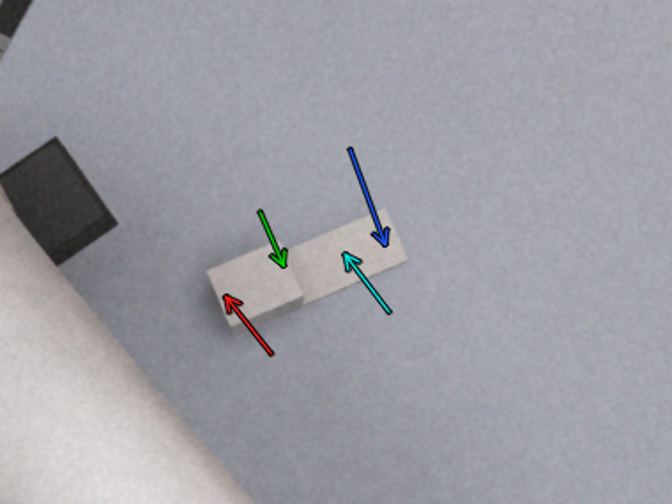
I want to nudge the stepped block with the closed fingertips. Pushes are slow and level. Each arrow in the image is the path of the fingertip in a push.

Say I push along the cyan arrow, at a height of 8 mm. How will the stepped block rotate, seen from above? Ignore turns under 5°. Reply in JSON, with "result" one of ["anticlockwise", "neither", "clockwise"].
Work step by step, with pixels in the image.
The push goes from [389, 312] to [345, 254].
In the image, it goes mostly up.
The center of mass is at [277, 282].
The push's line passes right of the center of mass.
Pushing up, right of the center of mass, turns it counterclockwise.
Answer: {"result": "anticlockwise"}
